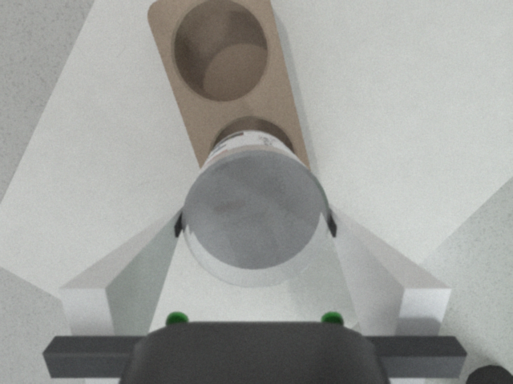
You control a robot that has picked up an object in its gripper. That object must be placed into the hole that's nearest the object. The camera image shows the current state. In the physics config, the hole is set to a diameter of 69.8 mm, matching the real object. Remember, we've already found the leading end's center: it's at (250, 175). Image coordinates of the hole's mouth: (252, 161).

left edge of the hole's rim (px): (210, 161)
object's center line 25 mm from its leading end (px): (251, 184)
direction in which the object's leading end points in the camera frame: [-0.05, -0.28, 0.96]
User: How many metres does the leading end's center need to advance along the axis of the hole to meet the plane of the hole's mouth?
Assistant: Can't tell exactly from nearly end-on: about 0.0270 to 0.0530 m. A side view would settle it.
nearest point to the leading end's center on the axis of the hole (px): (250, 171)
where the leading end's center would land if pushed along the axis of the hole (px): (252, 164)
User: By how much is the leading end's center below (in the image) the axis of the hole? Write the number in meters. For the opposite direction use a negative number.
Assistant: 0.0025
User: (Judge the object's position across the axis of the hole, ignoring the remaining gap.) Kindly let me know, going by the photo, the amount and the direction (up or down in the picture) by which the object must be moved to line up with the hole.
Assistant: Up, 2.5 mm
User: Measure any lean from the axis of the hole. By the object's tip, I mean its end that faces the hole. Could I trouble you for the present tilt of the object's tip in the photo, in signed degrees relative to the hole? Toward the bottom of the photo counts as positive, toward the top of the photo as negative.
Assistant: +2.5°
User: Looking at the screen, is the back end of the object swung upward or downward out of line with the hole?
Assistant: upward
